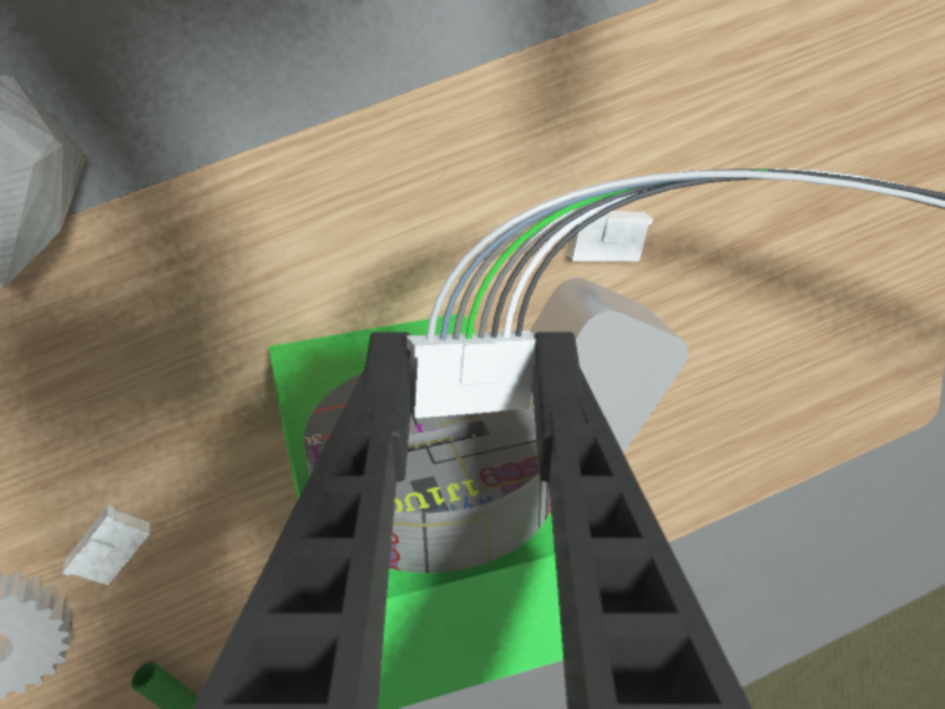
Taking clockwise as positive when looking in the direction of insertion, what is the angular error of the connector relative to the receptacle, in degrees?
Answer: -2.4°

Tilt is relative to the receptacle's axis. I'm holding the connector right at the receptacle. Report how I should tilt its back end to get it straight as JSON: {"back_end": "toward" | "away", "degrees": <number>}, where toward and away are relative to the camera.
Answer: {"back_end": "toward", "degrees": 11.8}

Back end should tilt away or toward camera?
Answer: toward

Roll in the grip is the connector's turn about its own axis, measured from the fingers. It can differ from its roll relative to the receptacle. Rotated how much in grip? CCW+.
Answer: +20.8°

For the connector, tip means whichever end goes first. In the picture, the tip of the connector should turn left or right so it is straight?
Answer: right

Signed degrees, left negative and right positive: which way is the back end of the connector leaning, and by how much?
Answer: +5.8°

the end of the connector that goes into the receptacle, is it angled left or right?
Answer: left

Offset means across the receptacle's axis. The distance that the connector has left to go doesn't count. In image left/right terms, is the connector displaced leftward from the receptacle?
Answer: No

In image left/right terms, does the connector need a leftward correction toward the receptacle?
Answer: Yes

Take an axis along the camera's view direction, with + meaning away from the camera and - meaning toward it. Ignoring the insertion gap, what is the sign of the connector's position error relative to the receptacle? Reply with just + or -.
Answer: -
